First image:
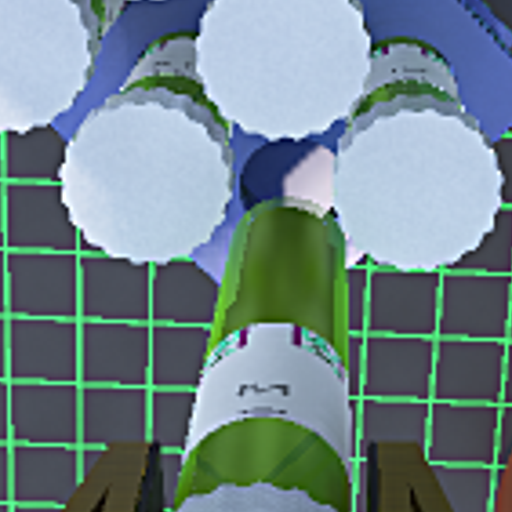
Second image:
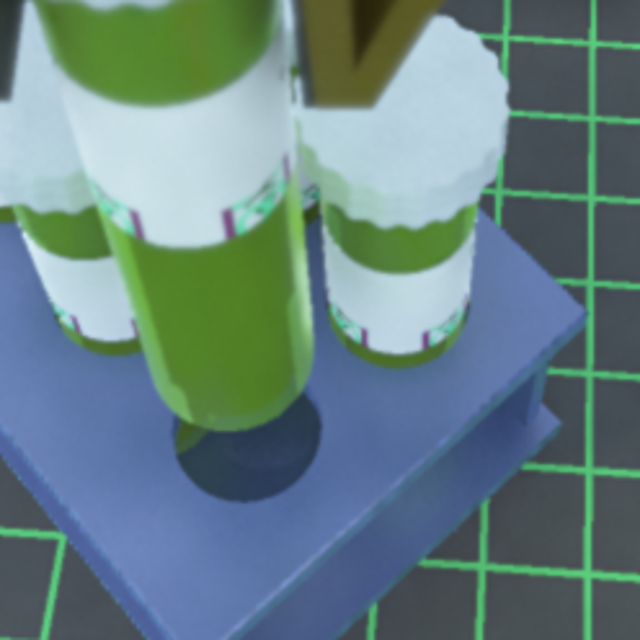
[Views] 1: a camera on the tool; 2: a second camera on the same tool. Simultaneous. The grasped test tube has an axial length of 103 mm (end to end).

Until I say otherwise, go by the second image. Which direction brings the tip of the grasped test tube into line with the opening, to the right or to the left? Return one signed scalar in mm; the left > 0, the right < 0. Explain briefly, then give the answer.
Tip at (232, 354), opening at (247, 428)
Gap along the axis ≈ 28.9 mm
Pushed straight in, it lands at (248, 435)
Its miss has a component of 0.2 px to the right
Scale that way ≈ 7.36 px/mm
Offset = 0.2 / 7.36 = 0.0 mm
Answer: 0.0

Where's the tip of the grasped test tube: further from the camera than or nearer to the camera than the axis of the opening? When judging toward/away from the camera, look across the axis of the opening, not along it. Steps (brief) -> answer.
The second image: tip at (232, 354), opening at (247, 428)
The first image: tip at (288, 249), opening at (292, 188)
Let g be the gap along the axis, d the offset away from the second image's camera, and s the offset to the right in the second image
s ≈ 0.0 mm
In the second image it looks 9.0 mm out along the axis: 0.35 g + 0.94 d = 9.0
In the first image it looks 10.5 mm out along the axis: 0.33 g - 0.88 d - 0.34 s = 10.5
Solving: g = 28.8 mm, d = -1.1 mm
Answer: nearer
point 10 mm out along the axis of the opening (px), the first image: (290, 206)
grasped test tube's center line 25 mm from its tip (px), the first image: (282, 310)
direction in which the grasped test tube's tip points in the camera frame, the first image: [0.00, -0.31, 0.95]
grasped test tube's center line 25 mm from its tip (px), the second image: (214, 267)
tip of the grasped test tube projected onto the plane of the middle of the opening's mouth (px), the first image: (294, 193)
